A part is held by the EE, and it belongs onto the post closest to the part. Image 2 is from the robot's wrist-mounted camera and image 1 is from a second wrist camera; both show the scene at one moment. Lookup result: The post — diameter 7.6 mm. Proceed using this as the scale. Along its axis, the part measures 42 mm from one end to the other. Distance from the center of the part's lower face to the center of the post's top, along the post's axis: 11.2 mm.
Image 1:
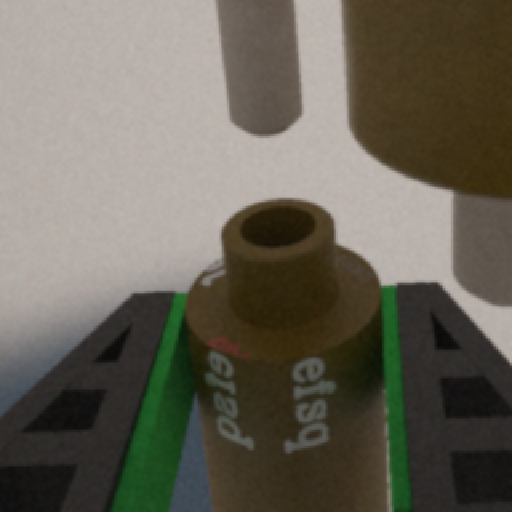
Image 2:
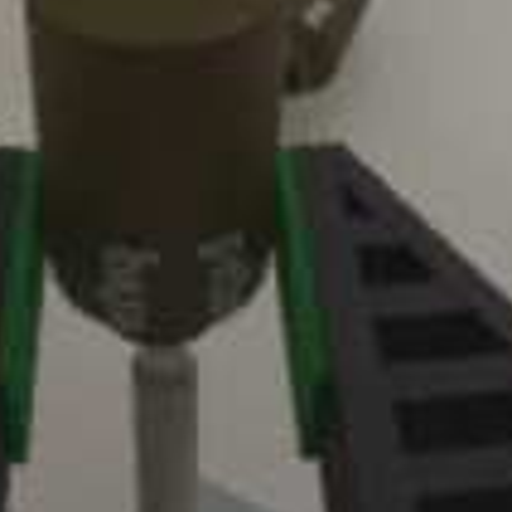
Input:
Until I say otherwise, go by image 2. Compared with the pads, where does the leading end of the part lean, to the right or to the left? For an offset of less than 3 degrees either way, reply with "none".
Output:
none

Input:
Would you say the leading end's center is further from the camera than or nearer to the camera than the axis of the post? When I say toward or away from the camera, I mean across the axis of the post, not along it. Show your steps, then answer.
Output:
Image 2: leading end at (160, 303), post at (164, 357)
Image 1: leading end at (278, 226), post at (267, 125)
Let g be the gap along the axis, d the offset away from image 2's camera, and s the offset to the right in image 2
s ≈ -0.3 mm
In image 2 it looks 5.7 mm out along the axis: 0.63 g + 0.77 d = 5.7
In image 1 it looks 10.8 mm out along the axis: 0.89 g - 0.46 d - 0.07 s = 10.8
Solving: g = 11.2 mm, d = -1.8 mm
Final answer: nearer

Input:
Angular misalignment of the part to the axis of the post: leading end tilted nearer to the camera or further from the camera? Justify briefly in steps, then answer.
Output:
If it were straight, the part would be seen about 42° from end-on
It's seen about 39° from end-on
Its rear end leans 42 - 39 = 3° nearer to the camera, so its leading end points further from the camera
Final answer: further
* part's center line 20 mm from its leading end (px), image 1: (291, 375)
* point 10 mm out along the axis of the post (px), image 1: (275, 207)
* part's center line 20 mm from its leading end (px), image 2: (158, 166)
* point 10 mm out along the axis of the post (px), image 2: (163, 298)
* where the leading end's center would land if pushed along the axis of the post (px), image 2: (161, 370)
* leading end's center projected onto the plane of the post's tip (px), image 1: (269, 134)
